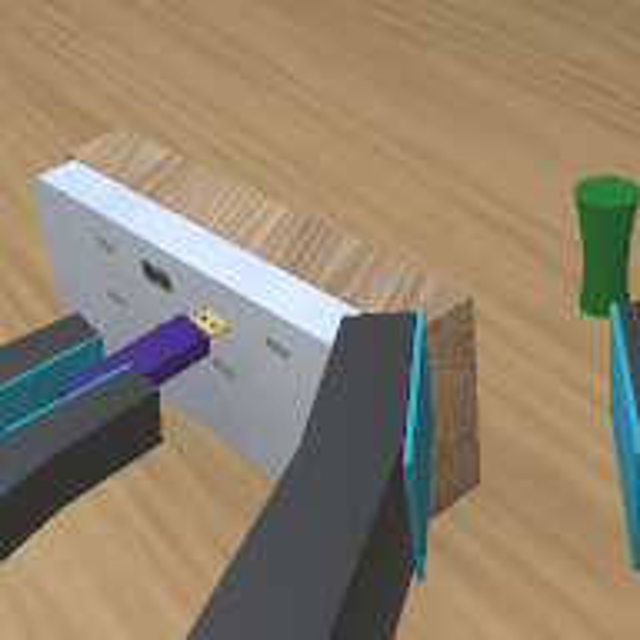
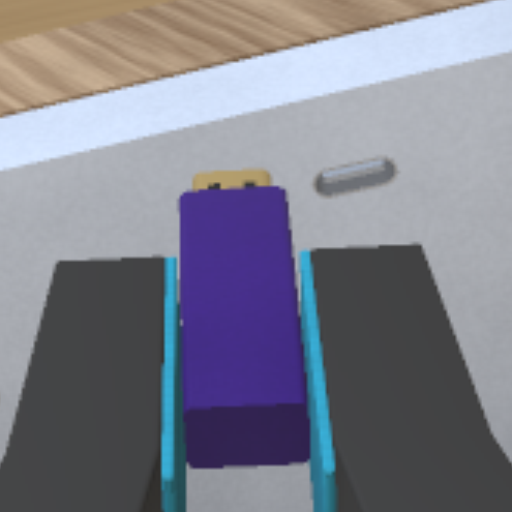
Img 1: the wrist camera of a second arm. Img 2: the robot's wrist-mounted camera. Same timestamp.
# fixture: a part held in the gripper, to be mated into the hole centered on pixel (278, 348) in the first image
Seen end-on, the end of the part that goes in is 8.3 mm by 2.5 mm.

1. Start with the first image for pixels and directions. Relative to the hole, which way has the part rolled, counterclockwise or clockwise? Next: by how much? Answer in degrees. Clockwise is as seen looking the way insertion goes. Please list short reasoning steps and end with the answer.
Across its tip, its midline runs from (209, 310) to (230, 328)
Matched to the hole, that would run from (209, 312) to (230, 325)
So it's rolled about 11° clockwise
=> 11° clockwise
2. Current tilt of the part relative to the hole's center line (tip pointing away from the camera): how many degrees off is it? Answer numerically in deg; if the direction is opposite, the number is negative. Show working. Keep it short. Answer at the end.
If it were straight, the part would be seen about 64° from end-on
It's seen about 65° from end-on
Its tail end leans 65 - 64 = 1° away from the camera, so its tip points towards the camera
=> -1
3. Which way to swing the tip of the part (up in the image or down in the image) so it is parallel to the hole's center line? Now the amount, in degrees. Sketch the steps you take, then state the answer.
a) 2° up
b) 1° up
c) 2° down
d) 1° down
Tip at (219, 319)
20 mm back along its center line: (152, 359)
If it were straight, that would be at (152, 356)
The difference has a component of 2.8 px down in the image
At about 4.35 px/mm, that's 2.8 / 4.35 = 0.6 mm
Its tail end leans asin(0.6 / 20) = 2° that way, so its tip points up in the image
=> c
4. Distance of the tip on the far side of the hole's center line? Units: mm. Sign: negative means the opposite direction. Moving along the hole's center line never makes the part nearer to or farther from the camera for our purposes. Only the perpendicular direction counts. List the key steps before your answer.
The first image: tip at (219, 319), hole at (278, 348)
The second image: tip at (231, 179), hole at (354, 177)
Let g be the gap along the axis, d the offset away from the first image's camera, and s the offset downward in the first image
s ≈ -13.0 mm
In the first image it looks 8.4 mm out along the axis: 0.88 g + 0.47 d + 0.01 s = 8.4
In the second image it looks -12.6 mm across the axis (right is positive): -0.75 d + 0.66 s = -12.6
Solving: g = 6.8 mm, d = 5.4 mm
=> 5.4
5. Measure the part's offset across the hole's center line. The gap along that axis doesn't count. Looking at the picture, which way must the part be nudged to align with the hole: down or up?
Down
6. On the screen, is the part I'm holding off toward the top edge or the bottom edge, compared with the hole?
top
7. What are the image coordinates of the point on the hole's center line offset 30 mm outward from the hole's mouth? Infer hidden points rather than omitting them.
(177, 408)
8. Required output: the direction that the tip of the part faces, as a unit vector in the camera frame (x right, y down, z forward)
[0.69, -0.47, 0.55]
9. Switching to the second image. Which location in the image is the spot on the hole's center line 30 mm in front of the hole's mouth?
(381, 327)
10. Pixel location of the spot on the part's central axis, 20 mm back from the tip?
(238, 286)
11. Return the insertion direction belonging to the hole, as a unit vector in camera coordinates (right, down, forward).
[0.02, -0.52, 0.85]
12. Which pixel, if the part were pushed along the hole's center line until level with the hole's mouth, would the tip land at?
(229, 149)
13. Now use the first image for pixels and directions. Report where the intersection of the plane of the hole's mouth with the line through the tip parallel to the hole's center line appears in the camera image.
(242, 306)
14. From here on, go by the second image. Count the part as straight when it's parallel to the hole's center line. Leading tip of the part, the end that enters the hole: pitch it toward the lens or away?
Away
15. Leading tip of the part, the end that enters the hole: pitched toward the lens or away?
Toward the lens
